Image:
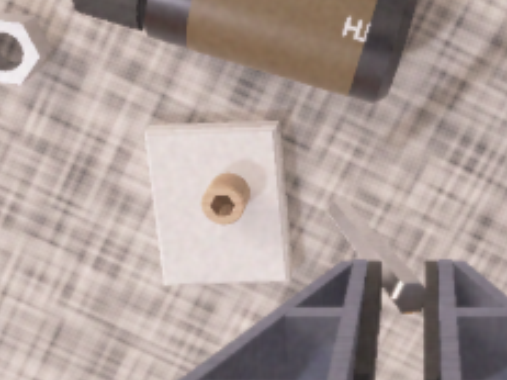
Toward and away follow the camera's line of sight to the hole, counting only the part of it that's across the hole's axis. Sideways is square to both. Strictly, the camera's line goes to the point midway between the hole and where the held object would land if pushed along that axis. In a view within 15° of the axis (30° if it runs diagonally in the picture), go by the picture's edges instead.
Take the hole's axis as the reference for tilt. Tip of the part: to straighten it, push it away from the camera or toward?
Toward

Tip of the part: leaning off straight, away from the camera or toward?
Away

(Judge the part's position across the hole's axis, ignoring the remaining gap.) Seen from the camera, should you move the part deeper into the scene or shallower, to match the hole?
Deeper

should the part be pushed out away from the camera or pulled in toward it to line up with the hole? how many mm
pushed out away from the camera, 9.8 mm

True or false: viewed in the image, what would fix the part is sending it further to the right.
False

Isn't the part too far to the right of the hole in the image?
Yes

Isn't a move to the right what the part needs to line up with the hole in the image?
No

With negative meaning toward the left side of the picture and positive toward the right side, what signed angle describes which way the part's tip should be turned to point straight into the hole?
+6°
